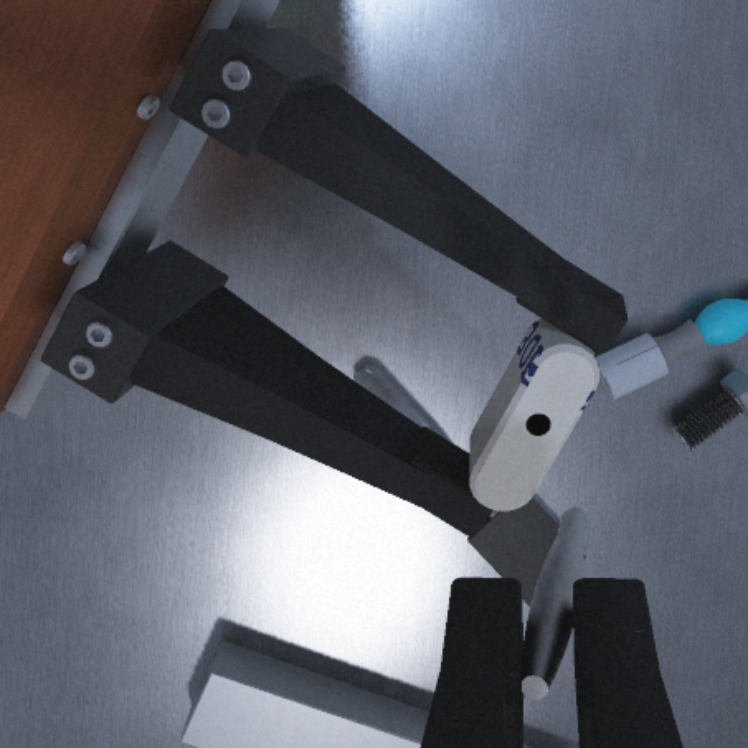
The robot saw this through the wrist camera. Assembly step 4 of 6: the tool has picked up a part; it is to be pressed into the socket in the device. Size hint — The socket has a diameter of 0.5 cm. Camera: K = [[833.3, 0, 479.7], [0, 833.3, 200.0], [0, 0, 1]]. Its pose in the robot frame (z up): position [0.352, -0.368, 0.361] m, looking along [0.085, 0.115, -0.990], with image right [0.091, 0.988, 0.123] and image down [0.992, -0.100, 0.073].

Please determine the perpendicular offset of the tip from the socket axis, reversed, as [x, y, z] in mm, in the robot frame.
[0.4, -3.8, -0.5]
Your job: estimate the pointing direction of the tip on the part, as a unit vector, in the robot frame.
[-0.16, 0.39, -0.91]
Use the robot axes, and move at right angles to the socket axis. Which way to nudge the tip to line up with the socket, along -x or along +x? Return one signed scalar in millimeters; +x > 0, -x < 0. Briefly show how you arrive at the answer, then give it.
Move right ≈ -3.9 mm, along [-0.09, 0.99, 0.14]
Move farther from the camera ≈ 0.1 mm, along [0.98, 0.12, -0.17]
x: -3.9 × -0.09 + 0.1 × 0.98 = 0.4 mm
So: 0.4
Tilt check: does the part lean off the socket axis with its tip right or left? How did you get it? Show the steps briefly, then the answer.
Tip at [576, 513]
30 mm back along its center line: [542, 653]
If it were straight, that would be at [606, 657]
The difference has a component of 62.0 px left
At about 7.63 px/mm, that's 62.0 / 7.63 = 8.1 mm
Its back end leans asin(8.1 / 30) = 16° that way, so its tip points right
So: Right
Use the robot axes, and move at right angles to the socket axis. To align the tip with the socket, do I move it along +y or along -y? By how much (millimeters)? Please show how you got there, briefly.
Move right ≈ -3.9 mm, along [-0.09, 0.99, 0.14]
Move farther from the camera ≈ 0.1 mm, along [0.98, 0.12, -0.17]
y: -3.9 × 0.99 + 0.1 × 0.12 = -3.8 mm
So: -y, 3.8 mm
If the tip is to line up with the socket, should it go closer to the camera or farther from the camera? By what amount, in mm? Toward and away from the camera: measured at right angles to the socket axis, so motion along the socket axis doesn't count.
Farther, 0.1 mm
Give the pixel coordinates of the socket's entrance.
[538, 424]
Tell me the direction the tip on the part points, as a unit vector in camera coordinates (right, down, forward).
[0.26, -0.27, 0.93]
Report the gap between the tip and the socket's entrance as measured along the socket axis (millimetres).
29.3 mm
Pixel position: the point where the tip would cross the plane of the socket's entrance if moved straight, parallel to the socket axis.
[557, 421]
